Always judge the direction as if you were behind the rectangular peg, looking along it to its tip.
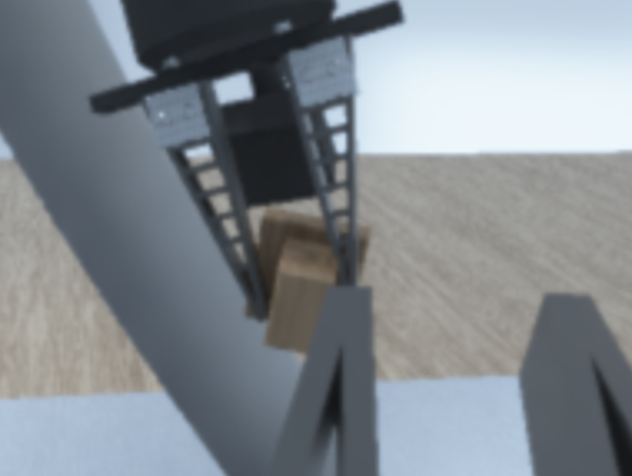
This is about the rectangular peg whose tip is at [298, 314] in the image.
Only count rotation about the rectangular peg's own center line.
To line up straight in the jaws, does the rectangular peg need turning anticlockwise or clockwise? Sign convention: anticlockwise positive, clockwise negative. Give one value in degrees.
-27.1
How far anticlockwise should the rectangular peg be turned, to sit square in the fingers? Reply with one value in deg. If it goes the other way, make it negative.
-27.1
